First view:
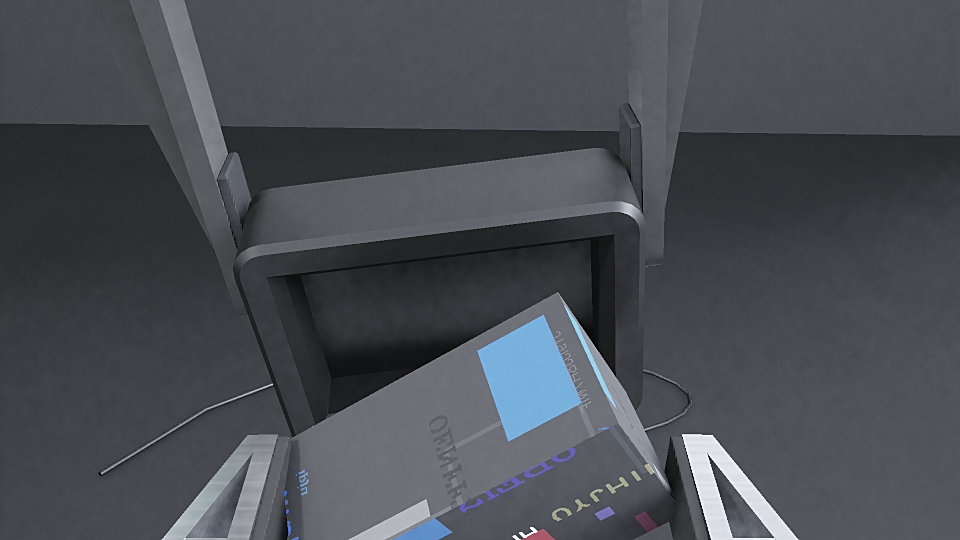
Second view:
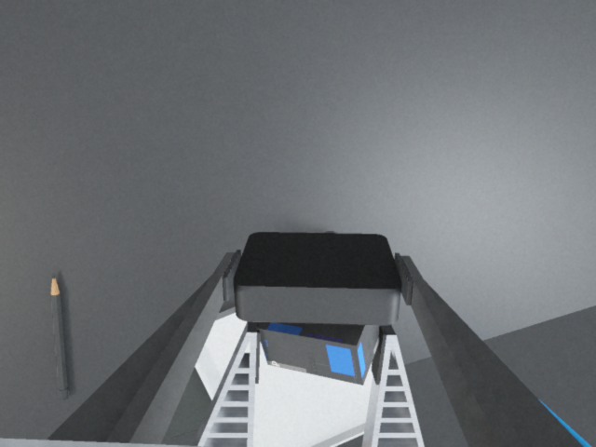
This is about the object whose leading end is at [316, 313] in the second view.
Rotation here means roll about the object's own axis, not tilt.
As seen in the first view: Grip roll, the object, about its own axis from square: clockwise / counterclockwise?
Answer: counterclockwise

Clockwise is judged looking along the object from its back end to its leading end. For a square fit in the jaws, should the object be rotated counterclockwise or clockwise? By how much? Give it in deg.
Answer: 27 degrees clockwise

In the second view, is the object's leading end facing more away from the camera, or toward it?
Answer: toward

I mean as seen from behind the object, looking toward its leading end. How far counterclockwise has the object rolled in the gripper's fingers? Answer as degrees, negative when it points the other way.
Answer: 27
